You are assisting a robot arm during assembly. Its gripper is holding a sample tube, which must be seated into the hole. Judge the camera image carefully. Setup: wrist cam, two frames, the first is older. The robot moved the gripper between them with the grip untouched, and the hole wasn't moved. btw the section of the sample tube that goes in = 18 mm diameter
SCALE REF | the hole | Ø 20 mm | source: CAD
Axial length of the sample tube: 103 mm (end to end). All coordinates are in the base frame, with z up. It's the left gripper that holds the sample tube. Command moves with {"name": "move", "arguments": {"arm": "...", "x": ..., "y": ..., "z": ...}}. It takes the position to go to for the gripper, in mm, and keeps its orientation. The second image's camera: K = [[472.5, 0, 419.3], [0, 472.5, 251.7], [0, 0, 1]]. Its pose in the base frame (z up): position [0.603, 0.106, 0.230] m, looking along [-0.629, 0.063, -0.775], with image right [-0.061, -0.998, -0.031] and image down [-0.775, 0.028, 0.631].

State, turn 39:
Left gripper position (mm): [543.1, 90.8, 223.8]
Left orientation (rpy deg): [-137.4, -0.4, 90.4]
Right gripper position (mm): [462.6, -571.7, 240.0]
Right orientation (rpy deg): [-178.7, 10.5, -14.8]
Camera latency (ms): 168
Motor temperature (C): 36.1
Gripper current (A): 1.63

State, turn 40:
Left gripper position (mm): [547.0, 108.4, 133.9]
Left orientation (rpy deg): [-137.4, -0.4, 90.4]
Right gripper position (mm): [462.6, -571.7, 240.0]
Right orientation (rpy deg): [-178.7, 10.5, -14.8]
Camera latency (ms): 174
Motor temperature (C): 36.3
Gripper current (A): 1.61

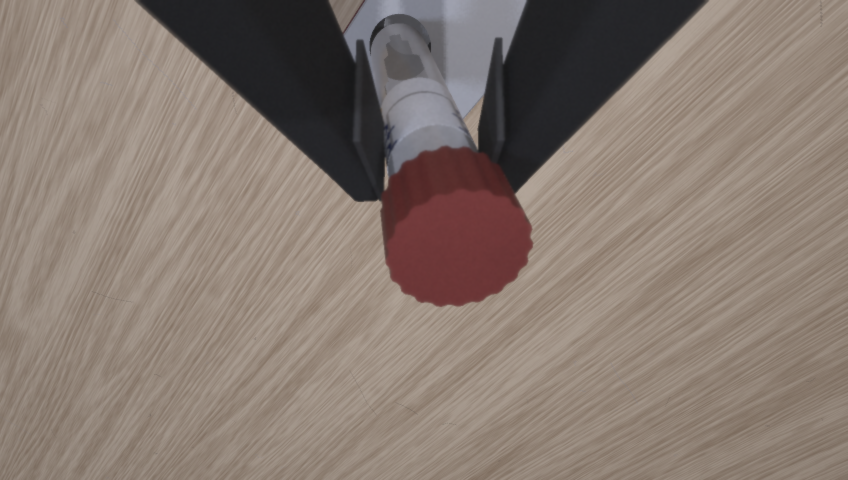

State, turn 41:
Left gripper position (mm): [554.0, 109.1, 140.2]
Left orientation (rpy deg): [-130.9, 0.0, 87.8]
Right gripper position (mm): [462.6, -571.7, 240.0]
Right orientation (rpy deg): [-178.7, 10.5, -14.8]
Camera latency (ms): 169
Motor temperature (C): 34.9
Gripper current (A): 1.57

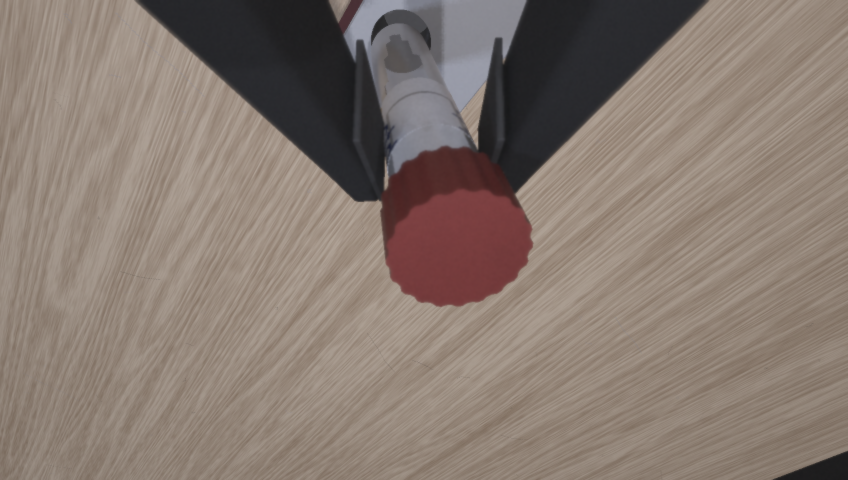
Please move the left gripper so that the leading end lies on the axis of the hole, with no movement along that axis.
{"name": "move", "arguments": {"arm": "left", "x": 555.0, "y": 108.8, "z": 140.2}}
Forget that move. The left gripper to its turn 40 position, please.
{"name": "move", "arguments": {"arm": "left", "x": 547.0, "y": 108.4, "z": 133.9}}
